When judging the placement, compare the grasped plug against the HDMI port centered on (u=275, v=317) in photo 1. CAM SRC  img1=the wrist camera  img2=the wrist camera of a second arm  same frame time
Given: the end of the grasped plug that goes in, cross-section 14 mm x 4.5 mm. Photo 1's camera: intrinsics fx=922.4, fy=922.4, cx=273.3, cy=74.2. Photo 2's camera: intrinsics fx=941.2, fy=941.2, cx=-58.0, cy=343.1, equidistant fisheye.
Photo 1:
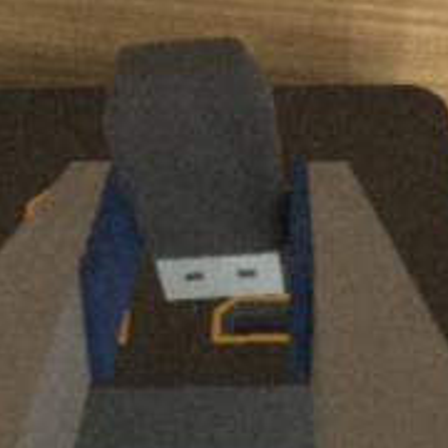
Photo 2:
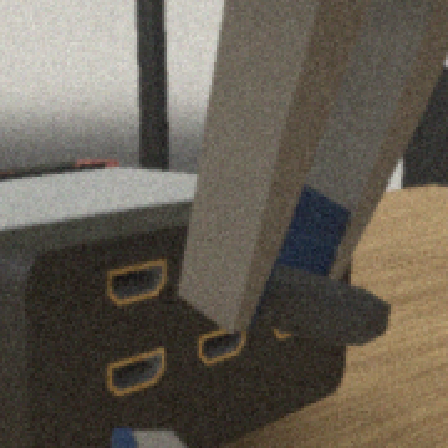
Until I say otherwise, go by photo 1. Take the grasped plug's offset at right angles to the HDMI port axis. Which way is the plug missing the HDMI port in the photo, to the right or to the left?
It's missing it to the left.
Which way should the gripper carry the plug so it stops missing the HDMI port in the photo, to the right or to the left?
It should carry it to the right.
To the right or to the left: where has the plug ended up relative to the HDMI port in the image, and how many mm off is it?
To the left, 6.1 mm
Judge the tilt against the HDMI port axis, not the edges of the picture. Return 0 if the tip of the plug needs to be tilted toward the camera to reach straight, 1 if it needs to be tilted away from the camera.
1
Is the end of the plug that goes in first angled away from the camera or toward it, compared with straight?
toward
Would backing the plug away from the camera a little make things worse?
No
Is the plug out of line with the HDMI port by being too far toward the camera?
Yes
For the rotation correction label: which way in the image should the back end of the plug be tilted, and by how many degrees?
Right, 6°
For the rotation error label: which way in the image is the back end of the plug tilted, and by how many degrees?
Left, 6°
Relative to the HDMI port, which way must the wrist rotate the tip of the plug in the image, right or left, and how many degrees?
Left, 6 degrees
